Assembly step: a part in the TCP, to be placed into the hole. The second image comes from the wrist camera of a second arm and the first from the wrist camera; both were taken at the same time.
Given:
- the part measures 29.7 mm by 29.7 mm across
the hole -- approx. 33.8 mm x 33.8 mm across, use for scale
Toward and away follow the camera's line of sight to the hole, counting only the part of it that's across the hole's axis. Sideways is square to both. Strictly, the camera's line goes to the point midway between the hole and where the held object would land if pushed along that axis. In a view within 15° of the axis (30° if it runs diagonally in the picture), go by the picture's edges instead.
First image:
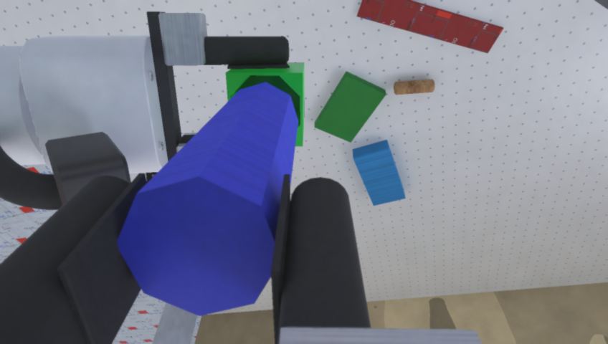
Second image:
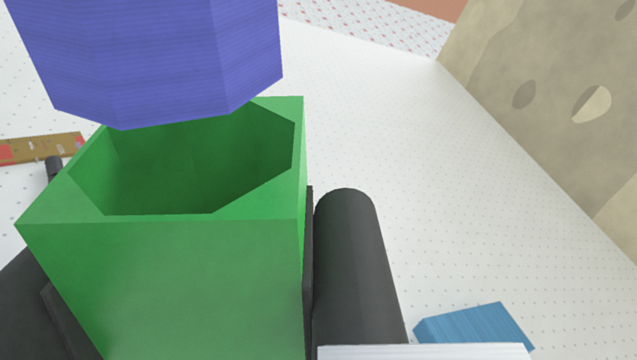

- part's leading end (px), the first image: (263, 117)
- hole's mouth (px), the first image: (265, 110)
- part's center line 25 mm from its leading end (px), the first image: (256, 132)
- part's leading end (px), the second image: (175, 75)
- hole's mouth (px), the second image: (190, 145)
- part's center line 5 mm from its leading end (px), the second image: (166, 41)
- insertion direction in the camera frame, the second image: [0.02, 0.80, 0.60]
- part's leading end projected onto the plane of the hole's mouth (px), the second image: (192, 144)
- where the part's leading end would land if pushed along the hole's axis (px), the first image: (266, 111)
